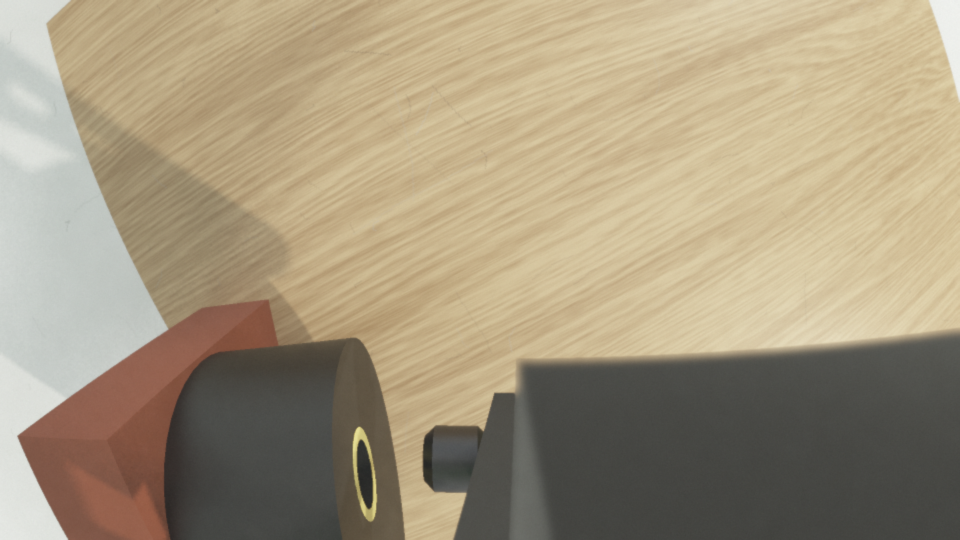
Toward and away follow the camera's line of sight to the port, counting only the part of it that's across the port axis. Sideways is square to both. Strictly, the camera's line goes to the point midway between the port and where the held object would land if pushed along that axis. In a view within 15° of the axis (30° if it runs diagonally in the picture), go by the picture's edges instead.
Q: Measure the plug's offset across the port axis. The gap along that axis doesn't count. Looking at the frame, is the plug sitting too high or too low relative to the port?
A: Too high
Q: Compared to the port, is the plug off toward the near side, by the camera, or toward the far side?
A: Toward the far side, 4 mm.
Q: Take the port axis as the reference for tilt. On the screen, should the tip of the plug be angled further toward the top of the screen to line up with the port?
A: No
